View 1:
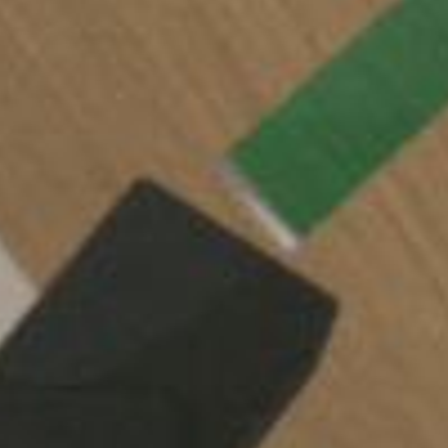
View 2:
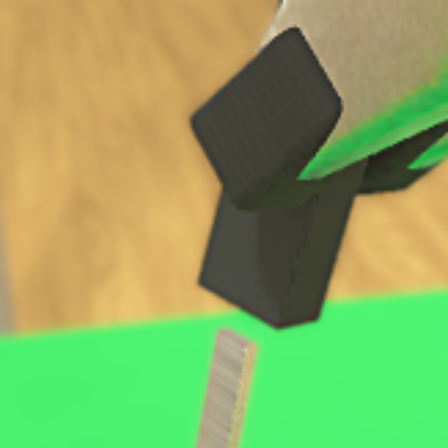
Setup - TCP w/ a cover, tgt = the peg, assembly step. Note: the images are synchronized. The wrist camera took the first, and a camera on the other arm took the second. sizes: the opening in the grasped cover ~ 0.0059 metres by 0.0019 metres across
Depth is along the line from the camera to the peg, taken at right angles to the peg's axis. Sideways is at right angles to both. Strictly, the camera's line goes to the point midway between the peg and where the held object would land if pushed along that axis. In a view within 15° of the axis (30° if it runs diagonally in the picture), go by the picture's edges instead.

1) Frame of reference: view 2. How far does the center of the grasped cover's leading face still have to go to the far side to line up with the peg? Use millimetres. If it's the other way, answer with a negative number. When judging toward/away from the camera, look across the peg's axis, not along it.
1.0

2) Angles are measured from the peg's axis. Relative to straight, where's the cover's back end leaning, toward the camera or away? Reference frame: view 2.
It's leaning toward the camera.

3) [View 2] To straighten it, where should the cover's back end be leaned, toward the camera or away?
It should be leaned away from the camera.

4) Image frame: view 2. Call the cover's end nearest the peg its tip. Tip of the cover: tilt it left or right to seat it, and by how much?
Right by 5°

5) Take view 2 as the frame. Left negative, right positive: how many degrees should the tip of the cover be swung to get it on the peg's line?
5°

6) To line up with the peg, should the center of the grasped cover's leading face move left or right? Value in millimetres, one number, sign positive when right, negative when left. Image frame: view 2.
-1.3

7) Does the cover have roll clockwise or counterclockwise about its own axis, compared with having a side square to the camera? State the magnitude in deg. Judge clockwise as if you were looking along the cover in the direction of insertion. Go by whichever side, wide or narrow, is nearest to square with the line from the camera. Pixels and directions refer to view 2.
34° clockwise

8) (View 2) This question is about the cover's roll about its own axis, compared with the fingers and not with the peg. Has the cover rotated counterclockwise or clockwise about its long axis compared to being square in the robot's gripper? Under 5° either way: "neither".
neither

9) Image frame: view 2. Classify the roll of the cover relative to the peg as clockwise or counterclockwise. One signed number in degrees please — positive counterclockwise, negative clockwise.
19

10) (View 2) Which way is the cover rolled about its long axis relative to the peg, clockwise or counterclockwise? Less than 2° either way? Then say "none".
counterclockwise
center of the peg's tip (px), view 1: (256, 201)
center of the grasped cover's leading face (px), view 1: (231, 271)
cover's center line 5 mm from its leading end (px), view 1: (169, 349)
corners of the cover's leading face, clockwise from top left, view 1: (140, 168), (345, 299), (318, 370), (124, 244)
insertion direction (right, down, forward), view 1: [0.68, -0.61, 0.41]
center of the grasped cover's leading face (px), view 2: (256, 304)
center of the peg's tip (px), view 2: (237, 335)
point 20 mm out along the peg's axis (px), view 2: (274, 133)
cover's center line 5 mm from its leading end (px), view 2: (270, 256)
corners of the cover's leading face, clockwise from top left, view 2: (192, 285), (237, 277), (321, 323), (277, 333)
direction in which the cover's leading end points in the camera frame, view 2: [-0.24, 0.85, 0.46]
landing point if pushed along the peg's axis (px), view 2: (249, 340)
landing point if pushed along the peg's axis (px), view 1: (282, 223)

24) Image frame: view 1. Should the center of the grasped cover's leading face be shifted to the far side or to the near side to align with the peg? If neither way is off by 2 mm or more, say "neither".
neither
